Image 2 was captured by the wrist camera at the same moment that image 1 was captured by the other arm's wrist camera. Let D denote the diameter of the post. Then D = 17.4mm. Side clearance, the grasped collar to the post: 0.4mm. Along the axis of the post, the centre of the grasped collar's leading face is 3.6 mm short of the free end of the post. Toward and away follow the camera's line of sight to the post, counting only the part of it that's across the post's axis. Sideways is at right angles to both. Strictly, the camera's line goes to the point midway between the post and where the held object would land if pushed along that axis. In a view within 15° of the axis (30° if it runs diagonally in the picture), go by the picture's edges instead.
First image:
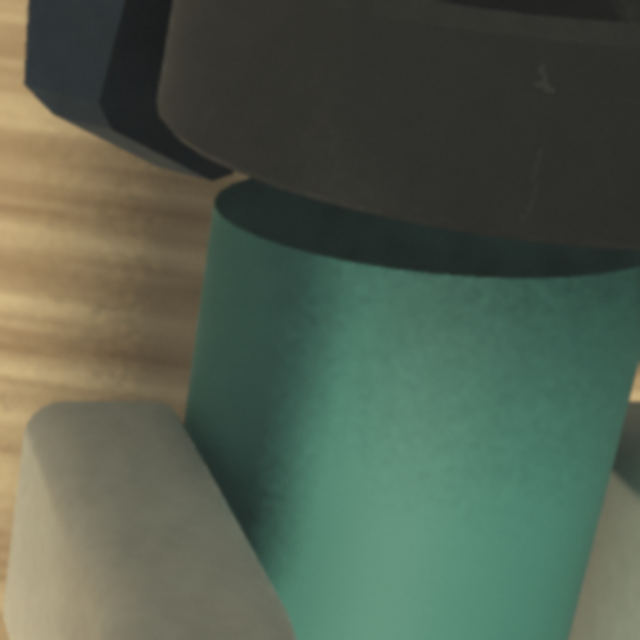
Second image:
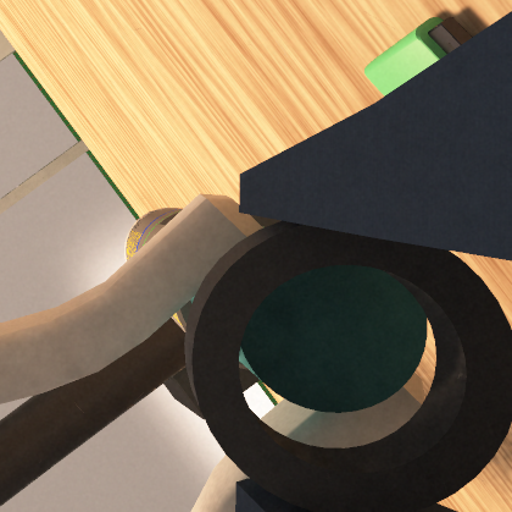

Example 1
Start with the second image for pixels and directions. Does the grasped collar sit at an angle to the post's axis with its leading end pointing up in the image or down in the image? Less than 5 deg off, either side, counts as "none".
none
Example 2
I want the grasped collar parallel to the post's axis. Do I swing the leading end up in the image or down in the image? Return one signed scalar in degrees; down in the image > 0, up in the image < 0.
4
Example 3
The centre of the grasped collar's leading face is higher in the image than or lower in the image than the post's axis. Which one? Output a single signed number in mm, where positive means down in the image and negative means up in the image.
3
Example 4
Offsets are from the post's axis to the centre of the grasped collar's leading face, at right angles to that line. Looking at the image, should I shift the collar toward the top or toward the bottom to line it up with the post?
Shift it toward the top of the image.
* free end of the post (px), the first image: x=432, y=216
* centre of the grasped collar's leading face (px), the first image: x=496, y=142
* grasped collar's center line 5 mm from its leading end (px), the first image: x=530, y=12
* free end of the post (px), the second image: x=329, y=322
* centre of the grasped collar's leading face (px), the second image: x=329, y=352
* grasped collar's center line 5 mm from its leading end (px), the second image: x=344, y=364
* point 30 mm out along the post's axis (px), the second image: x=466, y=384
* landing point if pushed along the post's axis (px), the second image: x=318, y=346
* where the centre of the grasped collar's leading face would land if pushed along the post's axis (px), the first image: x=477, y=232
